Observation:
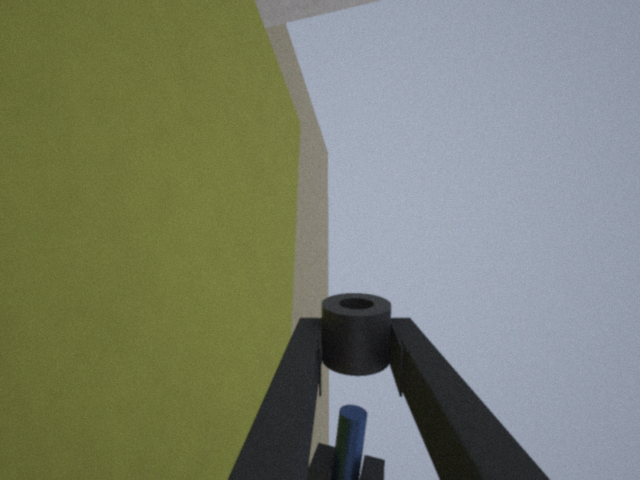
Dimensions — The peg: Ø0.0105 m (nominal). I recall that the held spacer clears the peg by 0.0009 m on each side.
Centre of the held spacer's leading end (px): (355, 359)
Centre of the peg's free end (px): (353, 412)
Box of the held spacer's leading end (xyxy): [321, 345, 389, 376]
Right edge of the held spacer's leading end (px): (389, 362)
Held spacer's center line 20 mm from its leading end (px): (356, 306)
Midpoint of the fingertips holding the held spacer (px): (354, 338)
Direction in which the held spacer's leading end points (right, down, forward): [0.00, 0.98, 0.18]
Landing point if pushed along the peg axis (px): (349, 413)
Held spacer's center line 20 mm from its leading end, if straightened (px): (362, 306)

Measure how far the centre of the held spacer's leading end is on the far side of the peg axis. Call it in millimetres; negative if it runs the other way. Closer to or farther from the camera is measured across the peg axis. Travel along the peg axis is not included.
-1.3

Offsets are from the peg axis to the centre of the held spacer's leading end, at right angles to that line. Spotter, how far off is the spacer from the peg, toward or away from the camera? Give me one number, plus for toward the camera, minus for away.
+1.3 mm

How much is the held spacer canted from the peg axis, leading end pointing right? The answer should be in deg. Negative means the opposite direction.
+6

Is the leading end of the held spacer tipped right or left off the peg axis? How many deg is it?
Right, 6 degrees

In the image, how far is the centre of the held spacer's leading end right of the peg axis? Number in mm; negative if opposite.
-1.6

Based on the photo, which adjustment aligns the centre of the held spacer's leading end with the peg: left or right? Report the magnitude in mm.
Right, 1.6 mm

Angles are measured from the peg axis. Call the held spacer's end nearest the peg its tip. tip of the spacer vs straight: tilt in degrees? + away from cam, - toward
+3°

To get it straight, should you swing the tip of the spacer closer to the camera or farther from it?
closer
